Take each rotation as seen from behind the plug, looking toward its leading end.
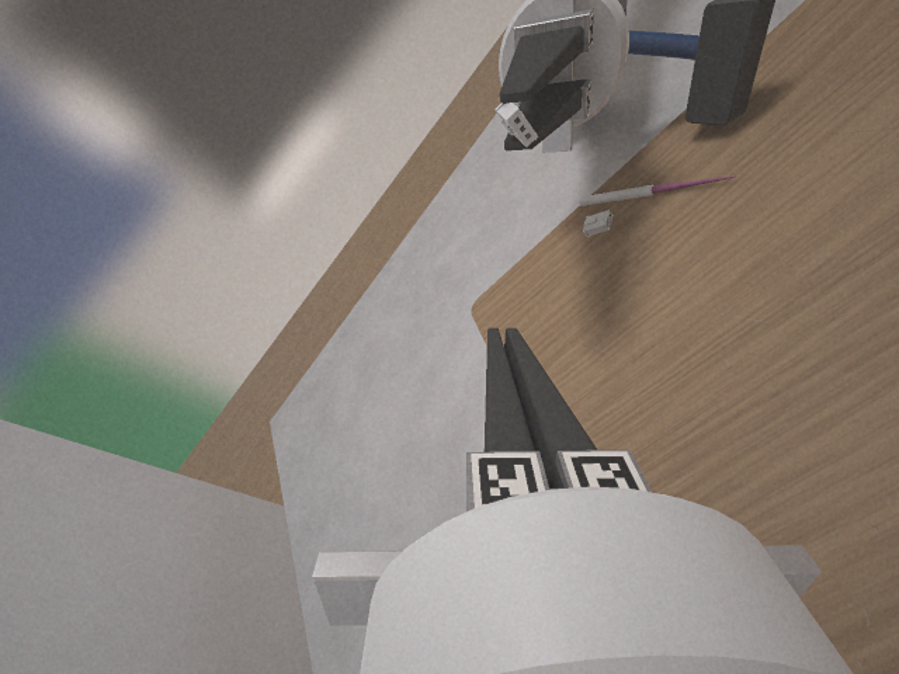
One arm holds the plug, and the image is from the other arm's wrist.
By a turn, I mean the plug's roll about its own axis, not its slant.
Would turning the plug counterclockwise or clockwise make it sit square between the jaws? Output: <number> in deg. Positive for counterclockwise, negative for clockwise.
31
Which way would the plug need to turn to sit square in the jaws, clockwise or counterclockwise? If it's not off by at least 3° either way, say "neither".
counterclockwise
